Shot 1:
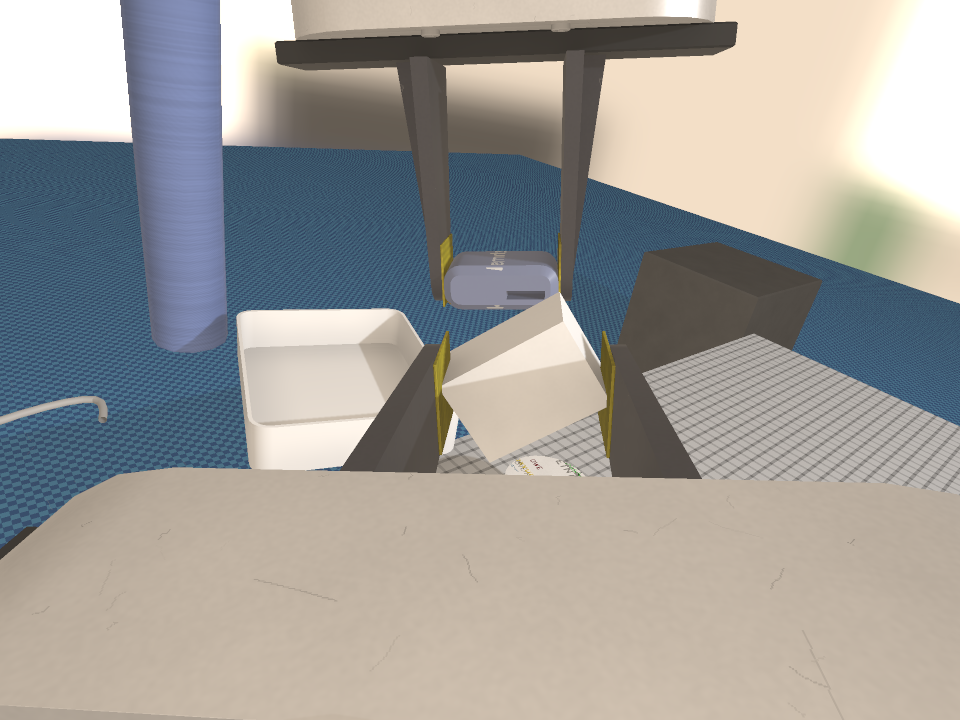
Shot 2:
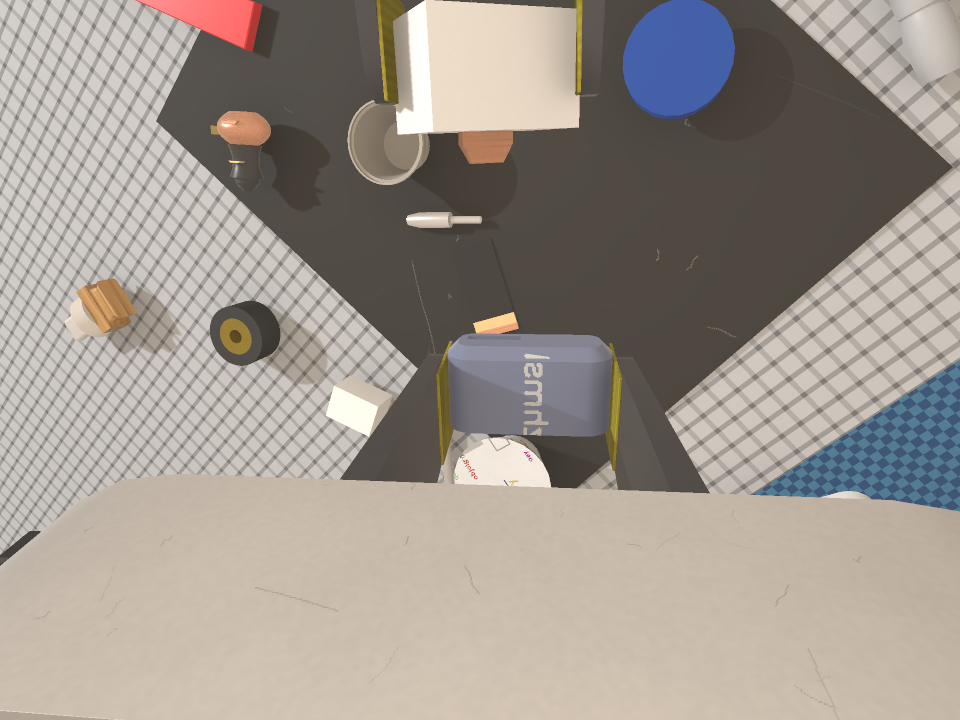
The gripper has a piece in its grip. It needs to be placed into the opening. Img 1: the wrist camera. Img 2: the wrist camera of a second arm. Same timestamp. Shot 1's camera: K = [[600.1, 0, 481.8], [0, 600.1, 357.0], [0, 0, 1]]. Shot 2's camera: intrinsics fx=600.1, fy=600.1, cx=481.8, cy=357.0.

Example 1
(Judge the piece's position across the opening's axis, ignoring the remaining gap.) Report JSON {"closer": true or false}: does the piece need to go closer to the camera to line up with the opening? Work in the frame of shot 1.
{"closer": true}

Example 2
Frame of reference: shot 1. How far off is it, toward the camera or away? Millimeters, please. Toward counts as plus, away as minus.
-1.5 mm

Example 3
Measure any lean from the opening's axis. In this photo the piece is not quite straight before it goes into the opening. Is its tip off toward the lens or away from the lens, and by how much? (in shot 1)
Away from the lens, 2°

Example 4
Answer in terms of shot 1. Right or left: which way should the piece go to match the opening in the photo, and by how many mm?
Left, 1.5 mm

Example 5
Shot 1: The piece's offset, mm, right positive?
1.5 mm

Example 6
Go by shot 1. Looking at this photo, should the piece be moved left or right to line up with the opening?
It should be moved left.

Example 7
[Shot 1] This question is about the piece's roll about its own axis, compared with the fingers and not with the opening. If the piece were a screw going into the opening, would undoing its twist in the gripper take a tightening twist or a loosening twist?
It would take a tightening twist of 30 degrees.

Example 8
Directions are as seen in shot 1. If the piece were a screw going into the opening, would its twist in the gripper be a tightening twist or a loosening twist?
It would be a loosening twist of 30 degrees.

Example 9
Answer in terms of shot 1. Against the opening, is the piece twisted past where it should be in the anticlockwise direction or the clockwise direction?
anticlockwise

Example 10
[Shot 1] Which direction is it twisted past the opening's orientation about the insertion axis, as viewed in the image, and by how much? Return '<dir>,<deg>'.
counterclockwise,30

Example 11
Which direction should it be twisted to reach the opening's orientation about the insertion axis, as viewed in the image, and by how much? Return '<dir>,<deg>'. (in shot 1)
clockwise,30
